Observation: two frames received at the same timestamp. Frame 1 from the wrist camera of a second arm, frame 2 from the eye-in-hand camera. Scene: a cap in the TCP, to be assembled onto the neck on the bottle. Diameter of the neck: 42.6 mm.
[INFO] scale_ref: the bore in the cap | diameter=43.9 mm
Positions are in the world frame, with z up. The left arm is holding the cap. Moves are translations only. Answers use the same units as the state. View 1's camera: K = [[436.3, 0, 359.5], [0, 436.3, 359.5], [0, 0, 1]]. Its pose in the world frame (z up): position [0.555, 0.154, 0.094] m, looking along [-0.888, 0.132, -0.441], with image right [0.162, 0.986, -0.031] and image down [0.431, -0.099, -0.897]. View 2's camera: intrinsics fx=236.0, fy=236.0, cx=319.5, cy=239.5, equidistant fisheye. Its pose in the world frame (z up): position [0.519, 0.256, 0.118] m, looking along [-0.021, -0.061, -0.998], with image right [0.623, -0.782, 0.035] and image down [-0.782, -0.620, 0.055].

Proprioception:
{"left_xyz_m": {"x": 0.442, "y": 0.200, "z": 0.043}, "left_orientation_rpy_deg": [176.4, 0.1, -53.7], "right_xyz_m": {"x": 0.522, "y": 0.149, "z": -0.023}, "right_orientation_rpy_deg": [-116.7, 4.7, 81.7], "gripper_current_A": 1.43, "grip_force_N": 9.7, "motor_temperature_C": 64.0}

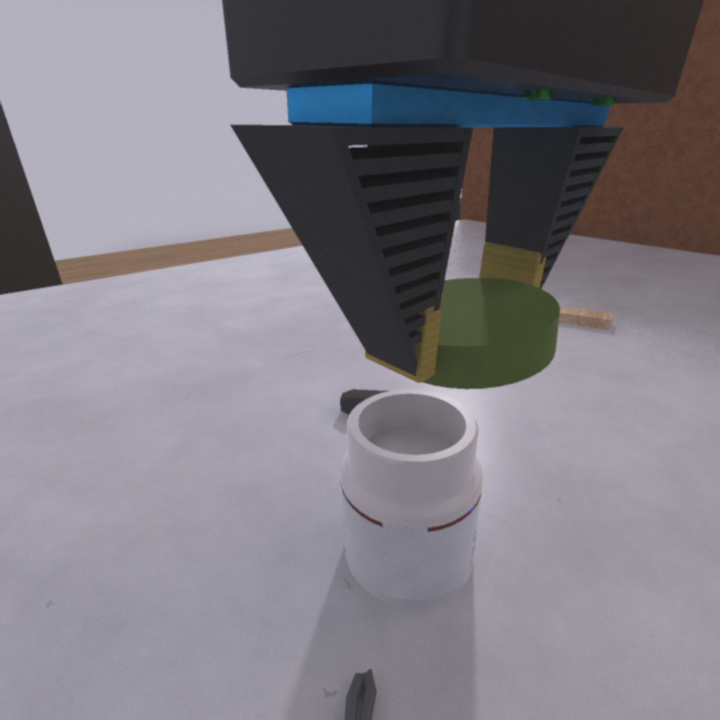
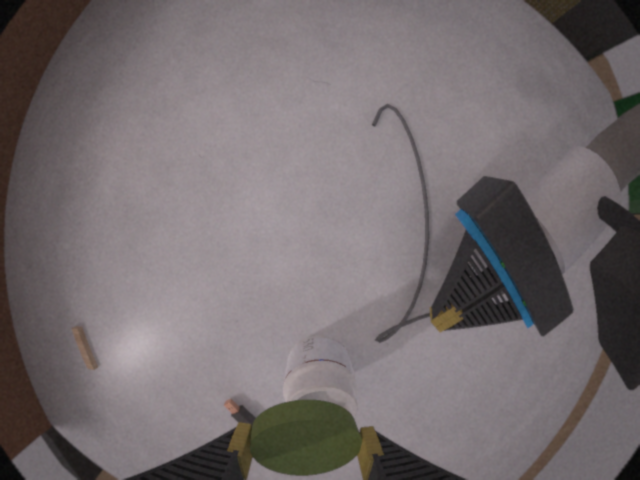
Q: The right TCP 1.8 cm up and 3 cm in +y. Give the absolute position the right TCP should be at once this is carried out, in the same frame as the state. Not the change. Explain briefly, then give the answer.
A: Now at {"x": 0.522, "y": 0.149, "z": -0.023}
Move by {"x": 0.000, "y": 0.030, "z": 0.018}
x: 0.522 + 0.000 = 0.522
y: 0.149 + 0.030 = 0.179
z: -0.023 + 0.018 = -0.005
Answer: {"x": 0.522, "y": 0.179, "z": -0.005}
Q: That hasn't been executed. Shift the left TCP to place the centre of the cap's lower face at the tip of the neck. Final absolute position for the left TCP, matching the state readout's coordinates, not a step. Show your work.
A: Now at {"x": 0.442, "y": 0.200, "z": 0.043}
Move by {"x": -0.004, "y": -0.015, "z": -0.027}
x: 0.442 - 0.004 = 0.438
y: 0.200 - 0.015 = 0.185
z: 0.043 - 0.027 = 0.016
Answer: {"x": 0.438, "y": 0.185, "z": 0.016}
